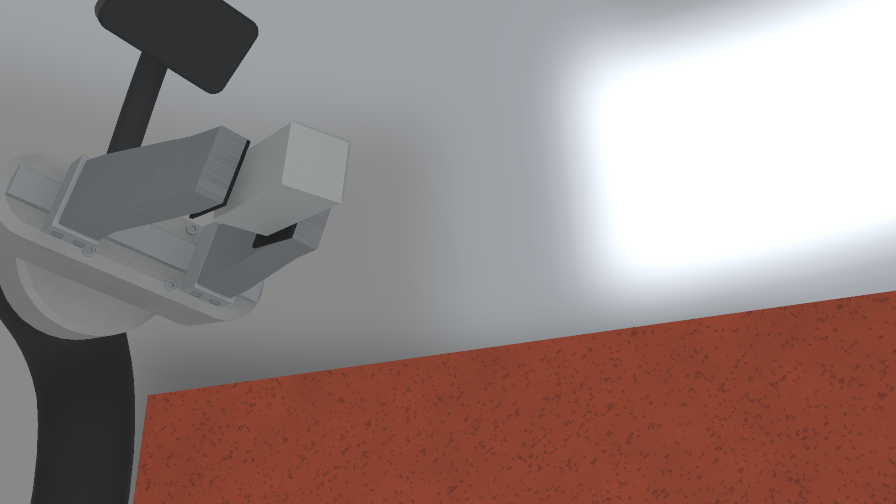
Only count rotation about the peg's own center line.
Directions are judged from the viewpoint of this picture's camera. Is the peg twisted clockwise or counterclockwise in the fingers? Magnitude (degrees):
Counterclockwise, 10 deg

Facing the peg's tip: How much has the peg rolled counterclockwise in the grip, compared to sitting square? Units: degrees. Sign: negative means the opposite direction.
10
